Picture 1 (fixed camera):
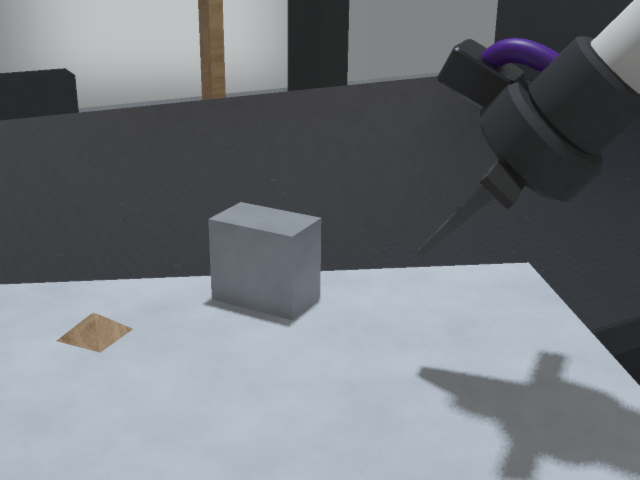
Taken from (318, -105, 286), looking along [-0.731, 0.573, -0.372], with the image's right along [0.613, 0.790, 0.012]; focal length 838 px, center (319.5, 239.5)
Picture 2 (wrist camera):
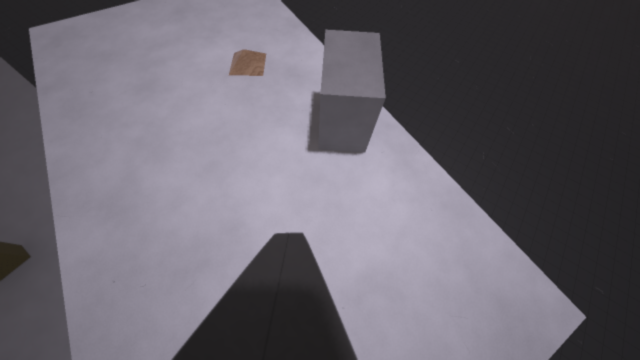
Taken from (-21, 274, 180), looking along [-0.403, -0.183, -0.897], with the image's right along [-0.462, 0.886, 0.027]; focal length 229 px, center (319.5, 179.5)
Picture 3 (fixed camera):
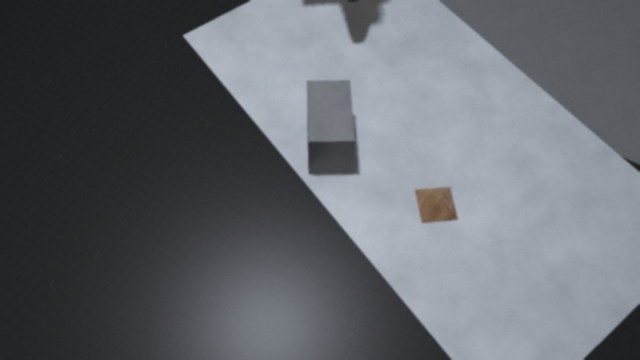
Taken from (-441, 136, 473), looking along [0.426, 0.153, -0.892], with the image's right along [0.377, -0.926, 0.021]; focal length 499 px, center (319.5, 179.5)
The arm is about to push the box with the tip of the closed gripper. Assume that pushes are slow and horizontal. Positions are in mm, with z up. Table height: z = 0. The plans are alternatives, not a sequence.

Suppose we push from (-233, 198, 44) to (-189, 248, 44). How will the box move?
It slides, and turns clockwise by about 25° (seen from above).

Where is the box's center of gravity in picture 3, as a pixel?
(328, 128)

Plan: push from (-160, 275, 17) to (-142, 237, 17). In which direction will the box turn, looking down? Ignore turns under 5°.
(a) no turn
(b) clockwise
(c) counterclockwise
b
